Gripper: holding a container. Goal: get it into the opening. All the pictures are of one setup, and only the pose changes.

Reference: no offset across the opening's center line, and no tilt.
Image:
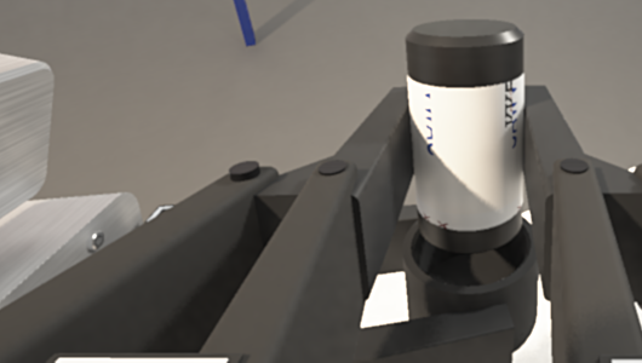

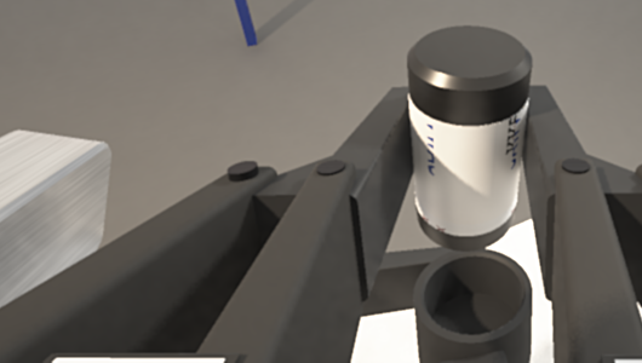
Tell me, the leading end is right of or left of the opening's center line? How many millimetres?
left, 1.6 mm
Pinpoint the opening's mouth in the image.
(473,288)
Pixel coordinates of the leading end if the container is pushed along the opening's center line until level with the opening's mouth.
(468,293)

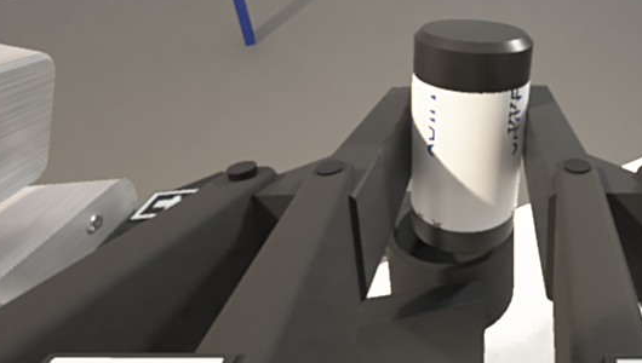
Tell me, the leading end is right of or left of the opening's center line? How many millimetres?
right, 3.7 mm
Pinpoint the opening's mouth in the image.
(450,223)
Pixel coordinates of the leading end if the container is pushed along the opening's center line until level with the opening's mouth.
(463,236)

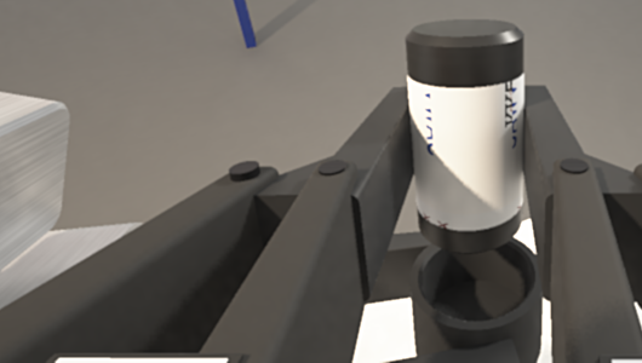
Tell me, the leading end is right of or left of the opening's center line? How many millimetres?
left, 1.5 mm
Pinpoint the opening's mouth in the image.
(476,271)
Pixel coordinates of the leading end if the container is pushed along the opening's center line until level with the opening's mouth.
(471,270)

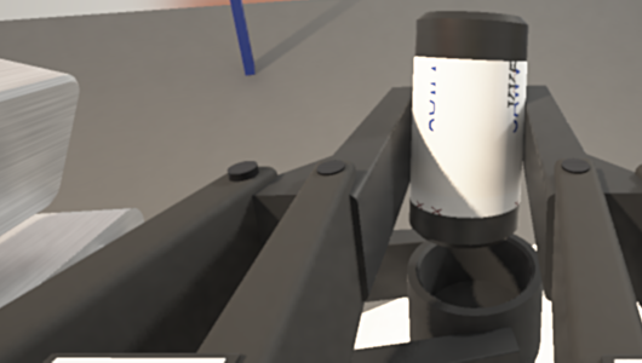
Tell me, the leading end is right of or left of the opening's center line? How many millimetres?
left, 3.4 mm
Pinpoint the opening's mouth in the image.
(475,263)
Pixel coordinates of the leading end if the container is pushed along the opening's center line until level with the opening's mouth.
(464,277)

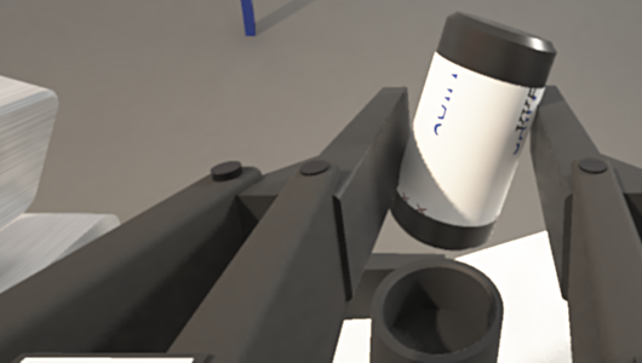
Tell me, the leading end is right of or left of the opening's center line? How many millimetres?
left, 1.8 mm
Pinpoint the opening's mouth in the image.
(438,302)
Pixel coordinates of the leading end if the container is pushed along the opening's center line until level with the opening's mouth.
(432,305)

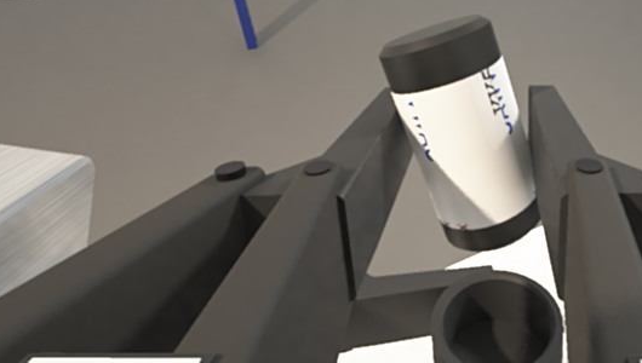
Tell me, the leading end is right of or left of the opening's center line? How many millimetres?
right, 0.1 mm
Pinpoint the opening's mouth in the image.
(497,317)
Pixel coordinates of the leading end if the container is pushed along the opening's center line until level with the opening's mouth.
(497,310)

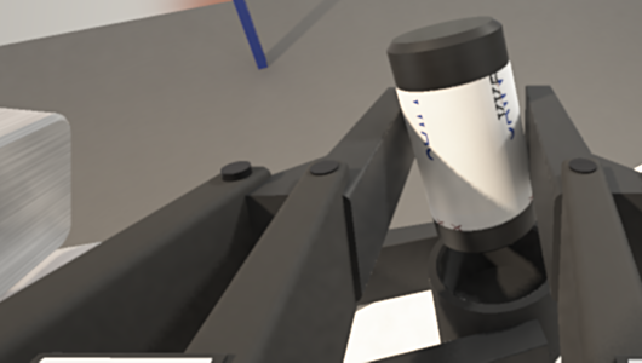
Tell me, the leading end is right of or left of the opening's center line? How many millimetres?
left, 1.0 mm
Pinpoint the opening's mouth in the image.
(496,255)
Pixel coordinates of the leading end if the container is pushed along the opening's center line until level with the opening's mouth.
(491,249)
